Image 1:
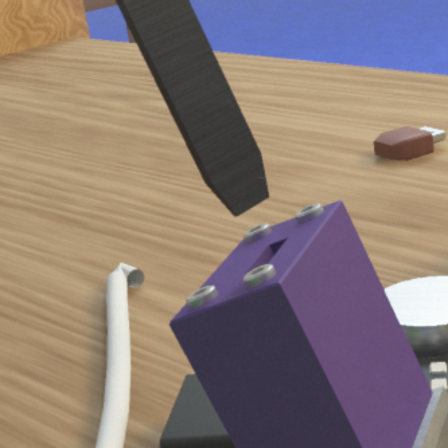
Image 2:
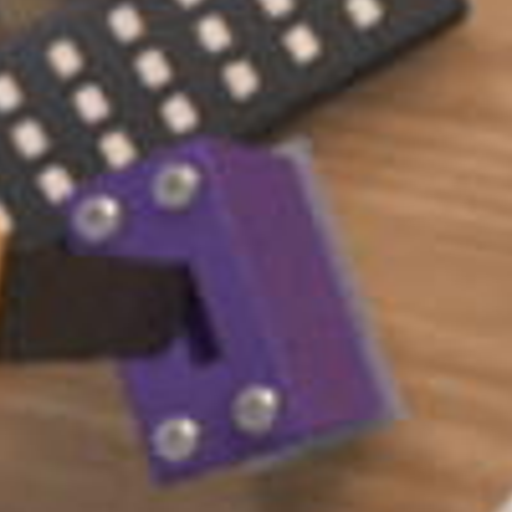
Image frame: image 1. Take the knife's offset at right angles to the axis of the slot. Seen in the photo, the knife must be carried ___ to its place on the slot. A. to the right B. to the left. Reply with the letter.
B
